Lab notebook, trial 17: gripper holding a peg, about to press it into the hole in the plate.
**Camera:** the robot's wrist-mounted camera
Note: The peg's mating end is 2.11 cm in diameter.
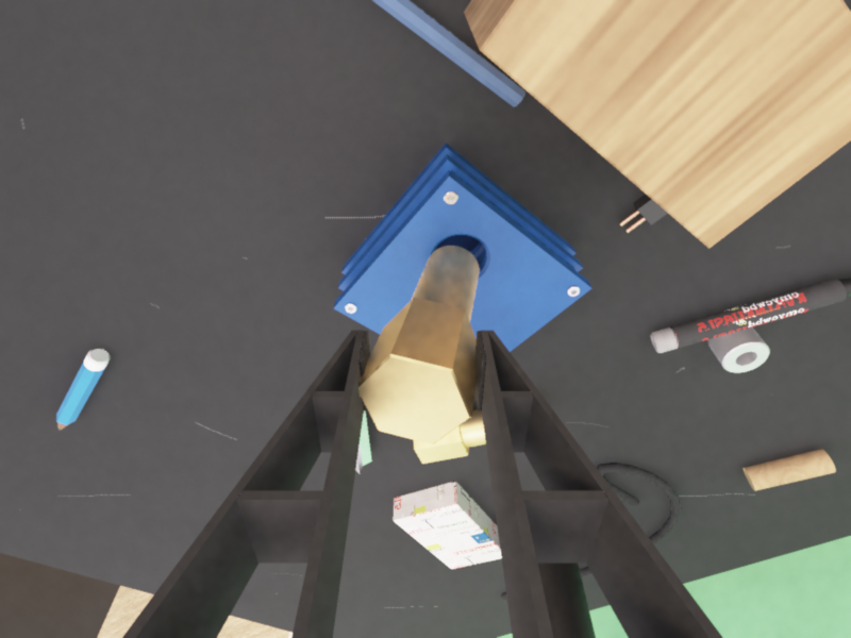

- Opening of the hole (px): (460, 260)
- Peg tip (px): (452, 270)
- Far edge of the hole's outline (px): (461, 281)
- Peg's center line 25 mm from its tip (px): (443, 301)
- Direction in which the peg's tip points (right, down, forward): [0.18, -0.52, 0.84]
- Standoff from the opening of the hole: 5.3 mm
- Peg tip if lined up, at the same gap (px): (460, 267)

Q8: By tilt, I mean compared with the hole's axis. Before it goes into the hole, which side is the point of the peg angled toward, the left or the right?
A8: It's angled toward the right.

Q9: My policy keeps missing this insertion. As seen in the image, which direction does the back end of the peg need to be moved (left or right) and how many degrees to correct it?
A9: Right, 9 degrees

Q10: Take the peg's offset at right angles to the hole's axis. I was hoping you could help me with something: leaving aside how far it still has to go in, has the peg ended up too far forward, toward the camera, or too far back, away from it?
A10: back

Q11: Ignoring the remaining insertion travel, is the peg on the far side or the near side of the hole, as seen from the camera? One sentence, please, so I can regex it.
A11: It is on the far side.

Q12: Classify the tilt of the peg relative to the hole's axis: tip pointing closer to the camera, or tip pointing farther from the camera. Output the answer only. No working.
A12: Farther
